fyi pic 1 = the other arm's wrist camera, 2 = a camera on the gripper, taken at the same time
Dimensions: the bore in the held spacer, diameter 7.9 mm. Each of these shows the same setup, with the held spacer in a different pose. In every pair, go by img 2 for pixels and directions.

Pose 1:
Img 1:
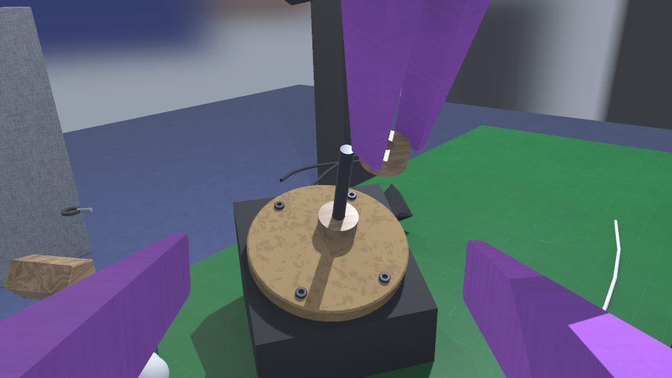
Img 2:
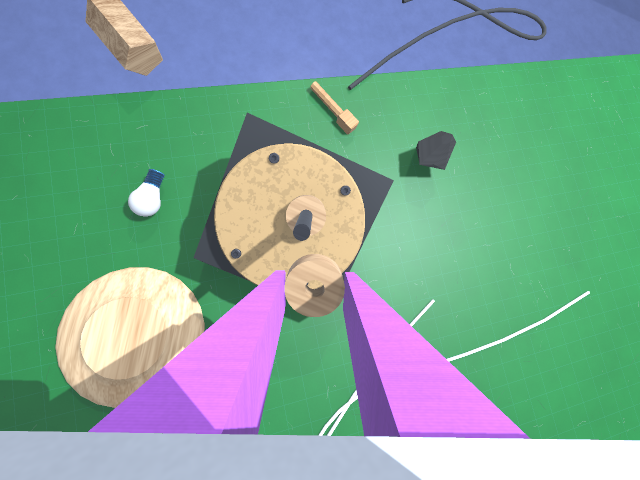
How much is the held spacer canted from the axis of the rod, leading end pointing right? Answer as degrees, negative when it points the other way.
0
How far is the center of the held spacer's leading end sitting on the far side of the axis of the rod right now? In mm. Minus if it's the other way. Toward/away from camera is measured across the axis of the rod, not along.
+19

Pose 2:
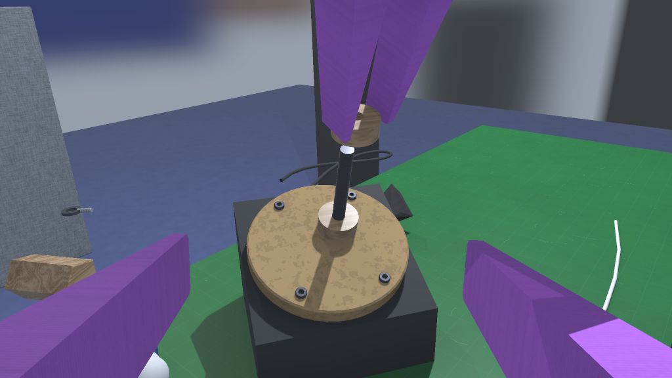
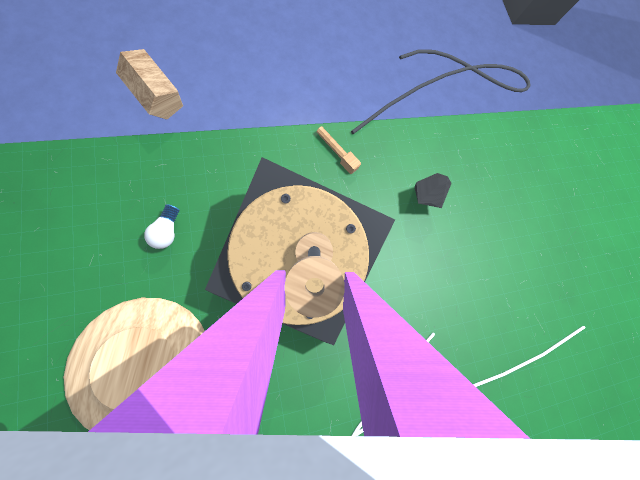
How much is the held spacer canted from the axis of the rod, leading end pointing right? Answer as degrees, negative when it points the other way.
0
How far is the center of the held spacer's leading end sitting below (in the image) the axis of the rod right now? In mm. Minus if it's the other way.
+3

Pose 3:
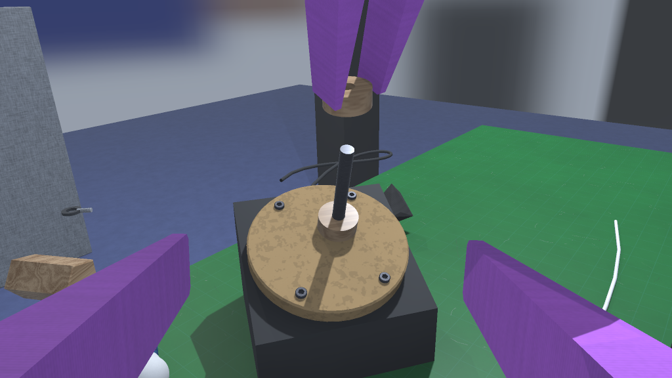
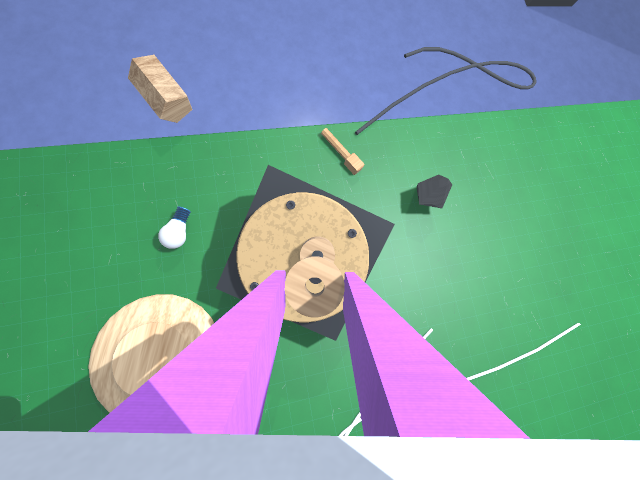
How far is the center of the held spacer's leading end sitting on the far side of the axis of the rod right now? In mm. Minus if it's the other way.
-4

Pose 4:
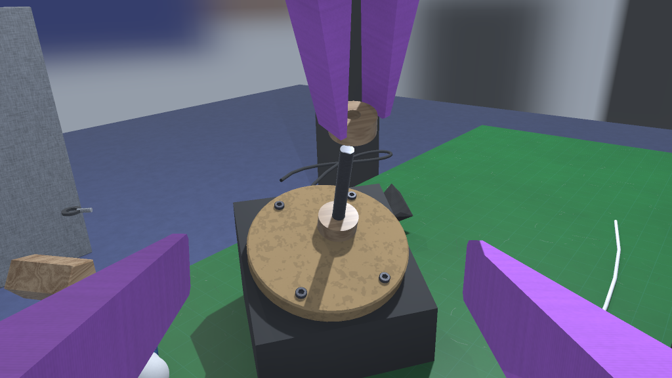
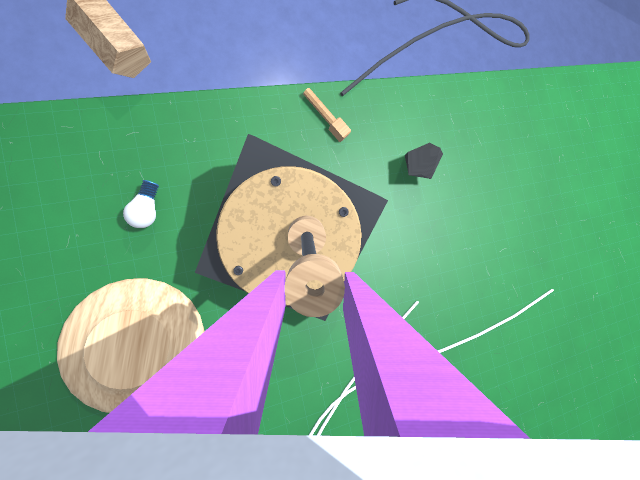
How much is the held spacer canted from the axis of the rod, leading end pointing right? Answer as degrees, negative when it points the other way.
+3
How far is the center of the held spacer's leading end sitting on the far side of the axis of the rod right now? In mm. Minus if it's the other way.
+1
